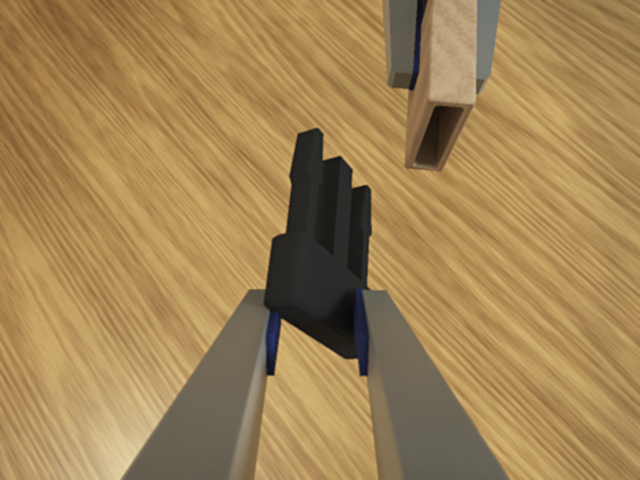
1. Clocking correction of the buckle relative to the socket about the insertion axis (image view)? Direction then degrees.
CW 31 deg
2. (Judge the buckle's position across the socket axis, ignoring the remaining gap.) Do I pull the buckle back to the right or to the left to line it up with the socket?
right
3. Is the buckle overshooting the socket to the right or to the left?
left
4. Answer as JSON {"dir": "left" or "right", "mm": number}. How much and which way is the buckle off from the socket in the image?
{"dir": "left", "mm": 24.3}
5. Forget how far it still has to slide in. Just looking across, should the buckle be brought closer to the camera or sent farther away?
closer
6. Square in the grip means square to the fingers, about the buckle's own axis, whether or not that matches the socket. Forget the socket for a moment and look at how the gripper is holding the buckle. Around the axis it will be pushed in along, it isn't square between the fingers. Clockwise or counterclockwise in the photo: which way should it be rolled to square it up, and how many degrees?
clockwise, 30 degrees
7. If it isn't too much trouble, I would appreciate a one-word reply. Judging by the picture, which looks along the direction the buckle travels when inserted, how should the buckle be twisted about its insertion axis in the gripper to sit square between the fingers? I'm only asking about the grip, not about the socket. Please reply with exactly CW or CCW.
CW
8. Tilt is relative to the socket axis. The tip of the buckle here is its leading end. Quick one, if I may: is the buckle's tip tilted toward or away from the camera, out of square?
Away
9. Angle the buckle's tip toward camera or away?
toward
